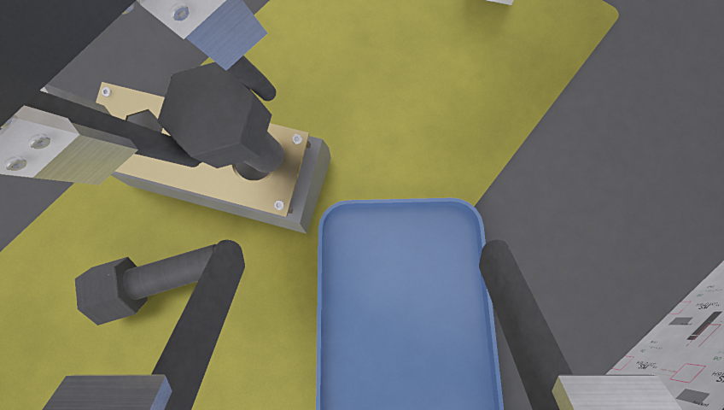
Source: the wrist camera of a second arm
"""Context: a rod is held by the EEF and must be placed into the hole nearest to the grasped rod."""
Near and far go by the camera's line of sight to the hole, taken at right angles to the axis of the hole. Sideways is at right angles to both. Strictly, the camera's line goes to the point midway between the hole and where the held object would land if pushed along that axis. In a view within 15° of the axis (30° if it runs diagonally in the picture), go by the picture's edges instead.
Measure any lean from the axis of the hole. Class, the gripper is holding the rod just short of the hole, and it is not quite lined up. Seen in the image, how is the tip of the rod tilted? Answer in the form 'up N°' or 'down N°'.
down 3°

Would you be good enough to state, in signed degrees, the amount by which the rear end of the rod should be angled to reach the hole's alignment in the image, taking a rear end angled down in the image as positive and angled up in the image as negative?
+3°

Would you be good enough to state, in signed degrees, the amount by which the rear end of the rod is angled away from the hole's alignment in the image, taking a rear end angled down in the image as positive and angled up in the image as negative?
-3°

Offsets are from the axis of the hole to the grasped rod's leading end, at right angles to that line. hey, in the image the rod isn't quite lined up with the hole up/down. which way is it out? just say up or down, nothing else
up

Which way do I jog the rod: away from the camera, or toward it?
away

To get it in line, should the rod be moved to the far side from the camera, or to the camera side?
To the far side from the camera, 6 mm.

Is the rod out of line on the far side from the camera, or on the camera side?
On the camera side, 6 mm.
